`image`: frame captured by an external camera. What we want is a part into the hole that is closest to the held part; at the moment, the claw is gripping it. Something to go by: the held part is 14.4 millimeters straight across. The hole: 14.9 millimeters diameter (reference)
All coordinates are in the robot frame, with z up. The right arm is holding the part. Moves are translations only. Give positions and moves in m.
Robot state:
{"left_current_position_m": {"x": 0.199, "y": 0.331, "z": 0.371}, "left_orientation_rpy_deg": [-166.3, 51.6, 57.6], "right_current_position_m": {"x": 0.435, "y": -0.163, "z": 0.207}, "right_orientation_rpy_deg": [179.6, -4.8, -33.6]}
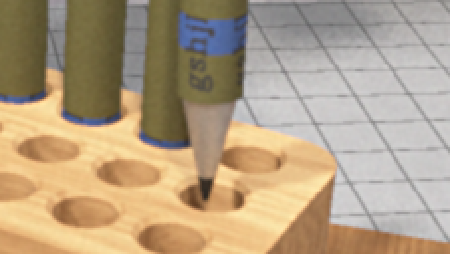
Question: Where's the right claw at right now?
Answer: {"x": 0.435, "y": -0.163, "z": 0.207}
